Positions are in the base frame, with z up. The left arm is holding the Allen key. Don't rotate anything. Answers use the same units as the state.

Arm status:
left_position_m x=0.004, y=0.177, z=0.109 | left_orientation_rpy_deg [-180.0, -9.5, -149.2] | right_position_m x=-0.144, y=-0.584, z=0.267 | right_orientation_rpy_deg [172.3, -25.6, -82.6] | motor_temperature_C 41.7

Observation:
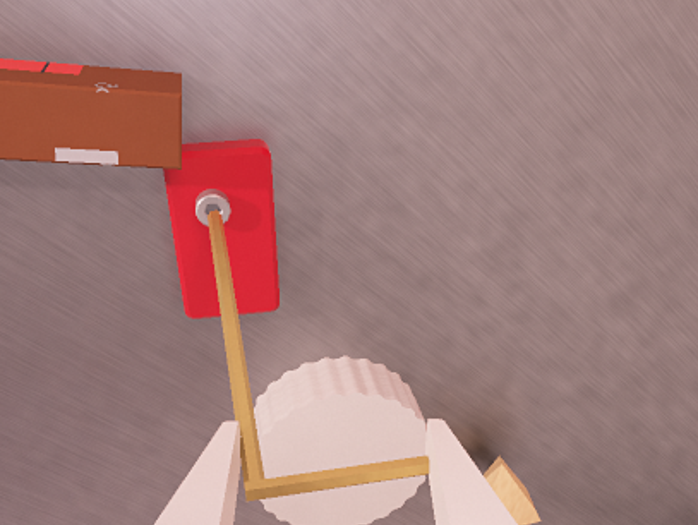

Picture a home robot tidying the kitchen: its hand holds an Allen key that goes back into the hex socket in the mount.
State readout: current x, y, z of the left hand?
x=0.004, y=0.177, z=0.109

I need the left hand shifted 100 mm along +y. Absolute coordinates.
x=0.004, y=0.277, z=0.109

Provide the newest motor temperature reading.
41.7 C
